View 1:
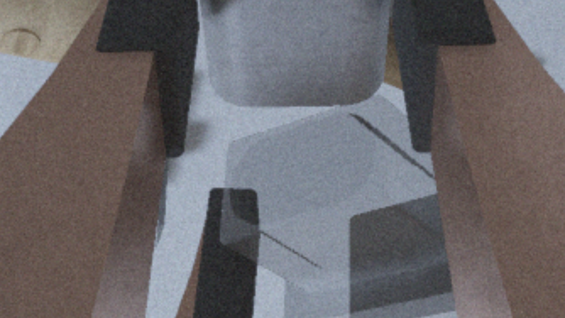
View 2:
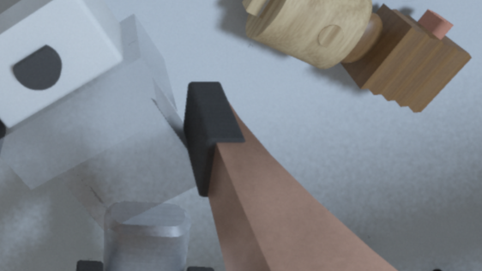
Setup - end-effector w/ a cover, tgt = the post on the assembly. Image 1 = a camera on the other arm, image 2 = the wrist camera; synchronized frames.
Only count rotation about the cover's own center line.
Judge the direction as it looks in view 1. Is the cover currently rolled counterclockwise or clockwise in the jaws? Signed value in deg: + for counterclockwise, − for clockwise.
2
